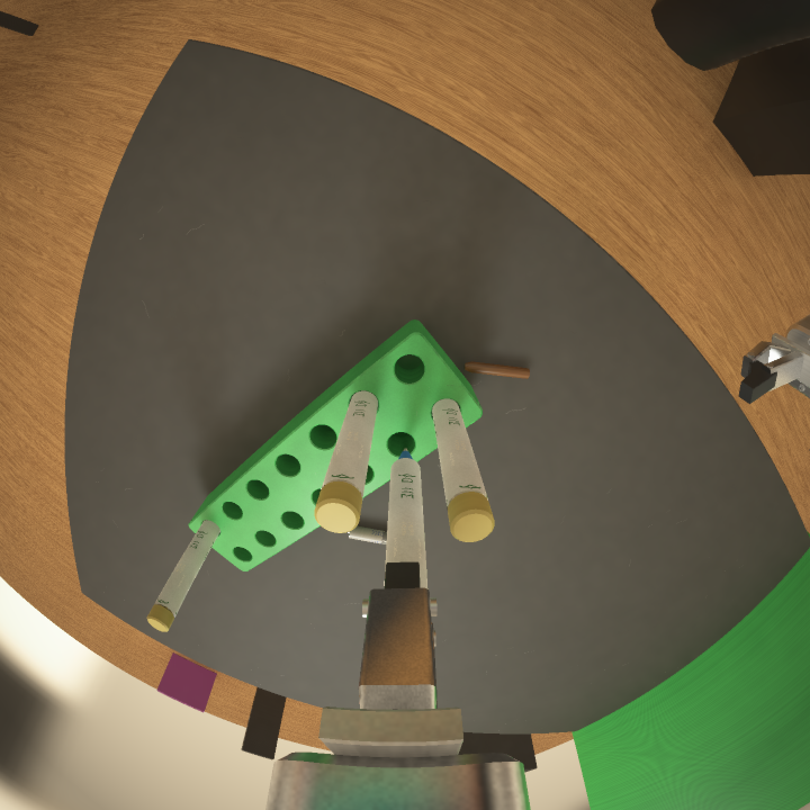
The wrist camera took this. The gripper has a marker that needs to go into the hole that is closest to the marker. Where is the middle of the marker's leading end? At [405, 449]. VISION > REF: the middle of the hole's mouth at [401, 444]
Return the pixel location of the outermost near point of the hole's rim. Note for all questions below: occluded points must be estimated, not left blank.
[401, 432]
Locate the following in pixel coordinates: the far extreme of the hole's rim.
[401, 456]
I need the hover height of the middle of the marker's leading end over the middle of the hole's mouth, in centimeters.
0.41 cm
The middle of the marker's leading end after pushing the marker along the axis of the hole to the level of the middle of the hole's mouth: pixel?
[405, 445]
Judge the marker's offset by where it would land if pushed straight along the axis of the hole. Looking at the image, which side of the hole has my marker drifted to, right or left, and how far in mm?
Right, 2.4 mm
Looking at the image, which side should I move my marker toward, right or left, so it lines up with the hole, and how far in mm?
Left, 2.4 mm
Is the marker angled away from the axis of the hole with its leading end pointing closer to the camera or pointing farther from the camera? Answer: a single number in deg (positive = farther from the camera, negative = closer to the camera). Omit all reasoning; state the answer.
0
